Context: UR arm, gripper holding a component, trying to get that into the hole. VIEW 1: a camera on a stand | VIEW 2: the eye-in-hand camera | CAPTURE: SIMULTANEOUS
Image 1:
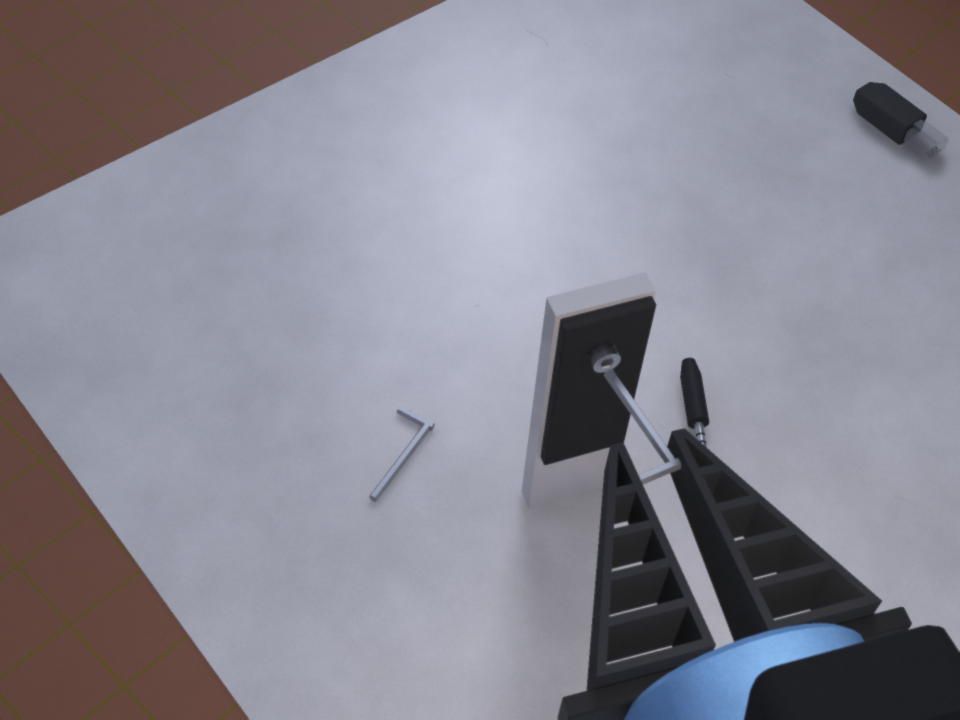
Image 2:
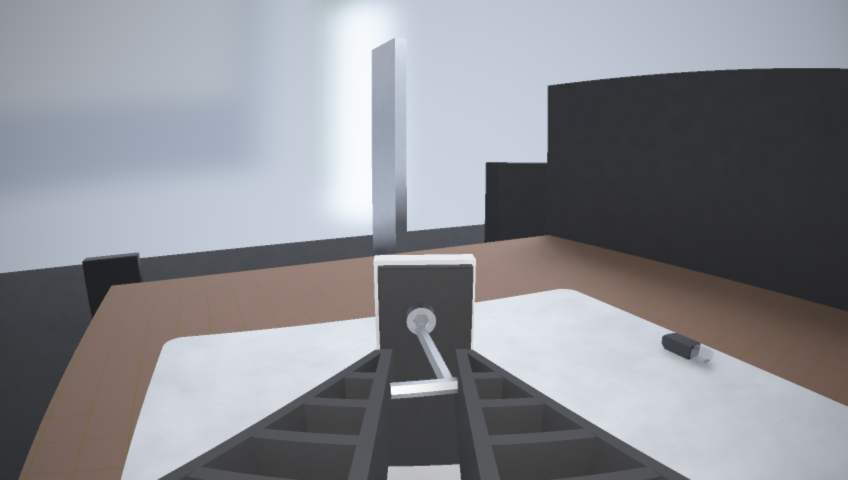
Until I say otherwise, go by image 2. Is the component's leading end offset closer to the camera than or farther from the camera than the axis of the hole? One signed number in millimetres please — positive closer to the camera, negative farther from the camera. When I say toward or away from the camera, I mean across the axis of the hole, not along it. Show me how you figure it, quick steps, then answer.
Image 2: leading end at (420, 329), hole at (421, 321)
Image 1: leading end at (608, 372), hole at (607, 363)
Let g be the gap along the axis, d the offset away from image 2's camera, and s the offset to the right in image 2
s ≈ -0.5 mm
In image 2 it looks 2.4 mm out along the axis: 0.37 g + 0.93 d = 2.4
In image 1 it looks 2.7 mm out along the axis: 0.86 g + 0.49 d + 0.13 s = 2.7
Solving: g = 2.3 mm, d = 1.7 mm
Answer: -1.7
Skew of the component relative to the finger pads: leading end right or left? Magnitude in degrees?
10 degrees left
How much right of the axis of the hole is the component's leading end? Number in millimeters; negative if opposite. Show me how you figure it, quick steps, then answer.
Leading end at (420, 329), hole at (421, 321)
Gap along the axis ≈ 2.3 mm
Pushed straight in, it lands at (420, 326)
Its miss has a component of 1.7 px left
Scale that way ≈ 3.25 px/mm
Offset = 1.7 / 3.25 = 0.5 mm
Answer: -0.5
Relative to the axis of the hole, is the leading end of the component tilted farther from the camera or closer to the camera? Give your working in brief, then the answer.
If it were straight, the component would be seen about 23° from end-on
It's seen about 22° from end-on
Its rear end leans 23 - 22 = 1° closer to the camera, so its leading end points farther from the camera
Answer: Farther
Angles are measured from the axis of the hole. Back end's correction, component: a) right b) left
b
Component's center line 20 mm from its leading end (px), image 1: (641, 420)
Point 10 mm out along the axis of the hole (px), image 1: (619, 388)
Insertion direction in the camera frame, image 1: [-0.33, -0.77, 0.54]
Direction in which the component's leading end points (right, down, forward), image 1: [-0.45, -0.71, 0.54]
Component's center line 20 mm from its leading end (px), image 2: (433, 355)
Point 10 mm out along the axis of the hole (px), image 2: (422, 334)
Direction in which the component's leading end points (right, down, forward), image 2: [-0.18, -0.15, 0.97]
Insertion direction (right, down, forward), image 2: [-0.05, -0.19, 0.98]
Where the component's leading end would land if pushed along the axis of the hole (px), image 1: (605, 366)
